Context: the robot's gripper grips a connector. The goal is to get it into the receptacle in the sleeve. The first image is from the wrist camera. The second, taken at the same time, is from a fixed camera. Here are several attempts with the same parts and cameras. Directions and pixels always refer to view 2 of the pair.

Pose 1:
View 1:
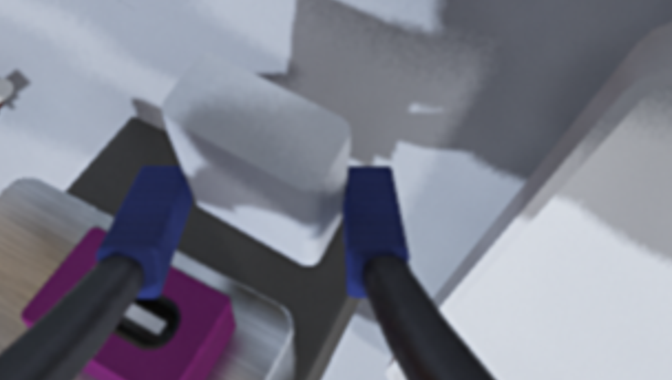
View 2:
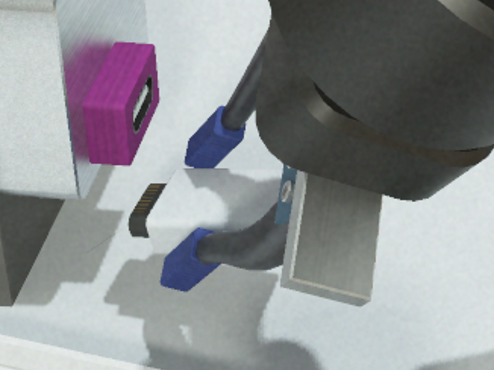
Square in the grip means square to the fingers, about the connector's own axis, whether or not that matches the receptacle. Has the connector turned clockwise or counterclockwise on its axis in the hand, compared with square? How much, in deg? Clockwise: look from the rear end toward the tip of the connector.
29 deg clockwise
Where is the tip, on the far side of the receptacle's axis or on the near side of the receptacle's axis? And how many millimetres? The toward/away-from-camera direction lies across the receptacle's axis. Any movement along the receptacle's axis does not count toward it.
5 mm to the far side
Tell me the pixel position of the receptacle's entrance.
(142, 103)
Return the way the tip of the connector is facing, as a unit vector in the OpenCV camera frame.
[-0.98, 0.02, 0.21]

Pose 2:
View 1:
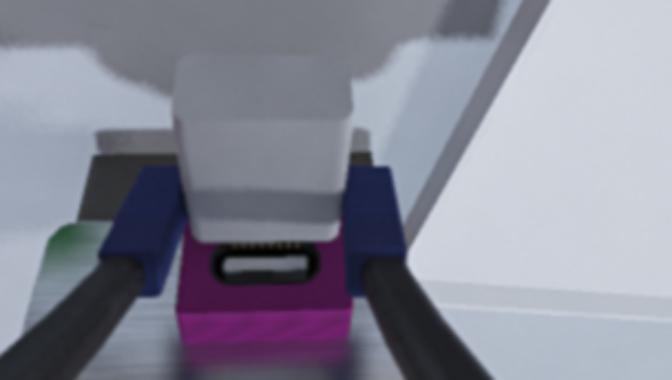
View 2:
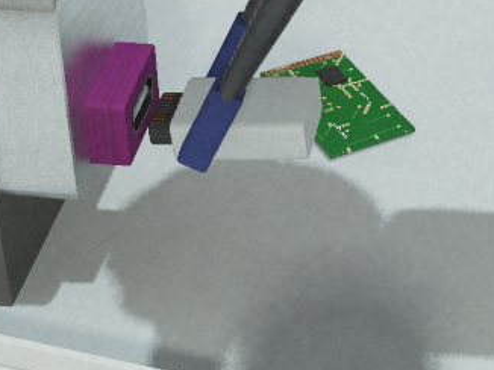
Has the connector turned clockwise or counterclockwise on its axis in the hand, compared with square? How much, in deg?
2 deg counterclockwise
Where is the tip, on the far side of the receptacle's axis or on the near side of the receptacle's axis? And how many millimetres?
3 mm to the far side
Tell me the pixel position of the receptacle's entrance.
(142, 103)
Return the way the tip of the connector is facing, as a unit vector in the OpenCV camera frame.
[-1.00, 0.01, 0.08]

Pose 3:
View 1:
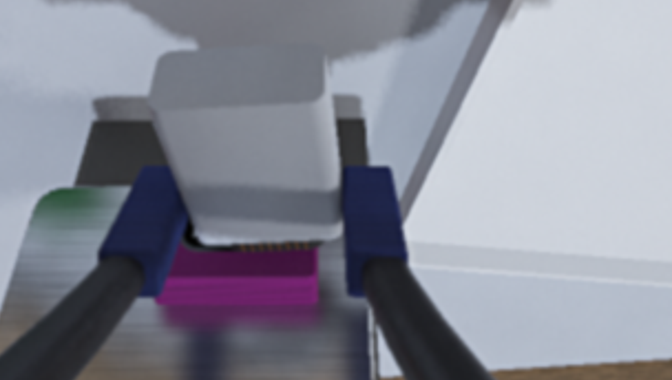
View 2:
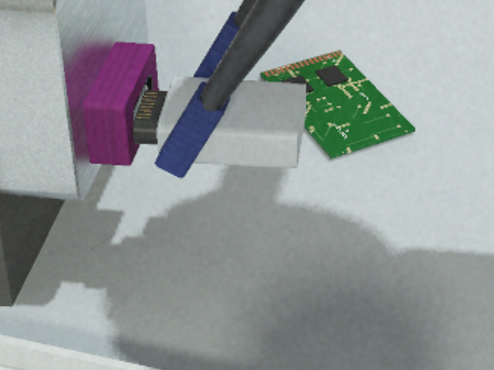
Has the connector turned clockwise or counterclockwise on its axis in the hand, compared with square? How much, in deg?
0 deg
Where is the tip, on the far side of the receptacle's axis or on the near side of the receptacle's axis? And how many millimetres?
8 mm to the near side
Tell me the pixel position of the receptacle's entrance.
(142, 103)
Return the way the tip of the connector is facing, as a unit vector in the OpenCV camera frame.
[-1.00, -0.06, -0.05]

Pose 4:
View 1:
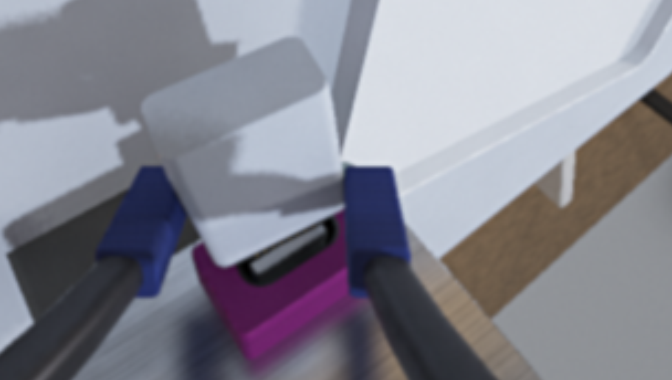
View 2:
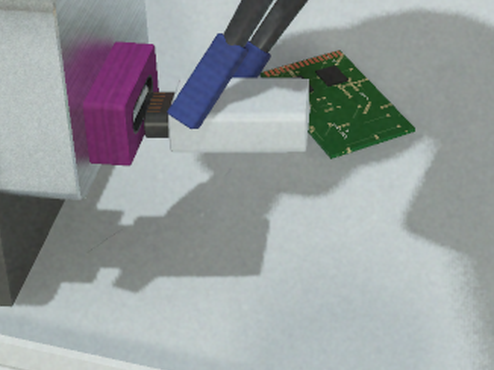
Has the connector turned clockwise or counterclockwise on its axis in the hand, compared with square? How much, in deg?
26 deg counterclockwise
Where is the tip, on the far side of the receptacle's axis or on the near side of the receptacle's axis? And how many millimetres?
2 mm to the far side
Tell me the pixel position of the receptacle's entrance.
(142, 103)
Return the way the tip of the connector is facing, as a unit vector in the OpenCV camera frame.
[-1.00, 0.00, -0.07]

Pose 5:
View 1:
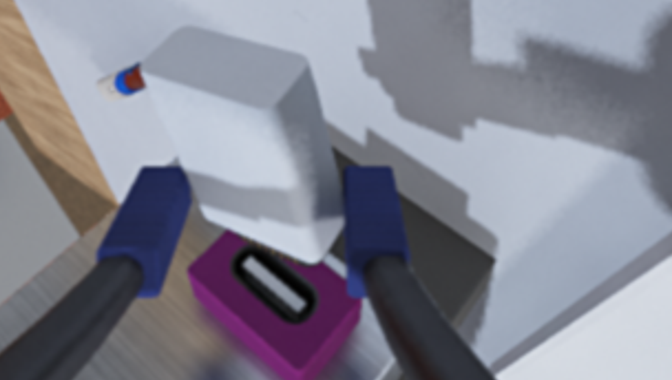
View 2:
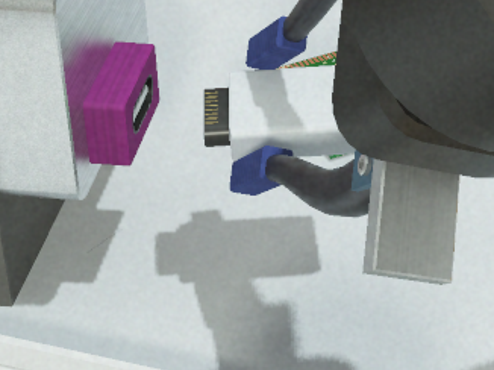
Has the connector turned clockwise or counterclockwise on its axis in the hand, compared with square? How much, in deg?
30 deg clockwise
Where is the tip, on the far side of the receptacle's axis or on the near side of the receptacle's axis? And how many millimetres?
0 mm
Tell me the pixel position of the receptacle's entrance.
(142, 103)
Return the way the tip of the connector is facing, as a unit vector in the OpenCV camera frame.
[-0.99, 0.05, -0.14]

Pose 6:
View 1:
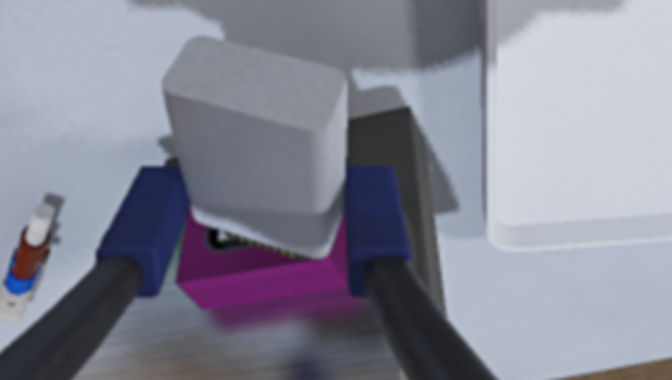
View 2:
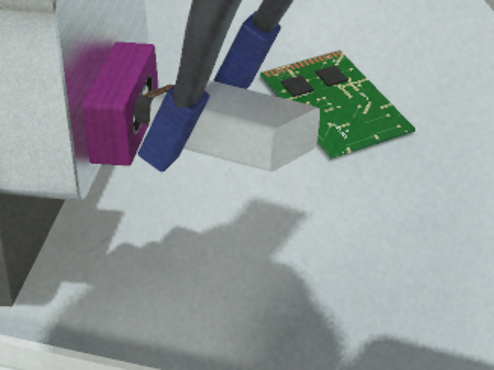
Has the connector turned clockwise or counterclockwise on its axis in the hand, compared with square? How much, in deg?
18 deg clockwise
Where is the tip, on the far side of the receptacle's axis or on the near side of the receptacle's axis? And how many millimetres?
9 mm to the near side
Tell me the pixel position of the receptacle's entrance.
(142, 103)
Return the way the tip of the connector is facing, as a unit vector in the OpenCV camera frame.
[-0.92, -0.20, 0.33]
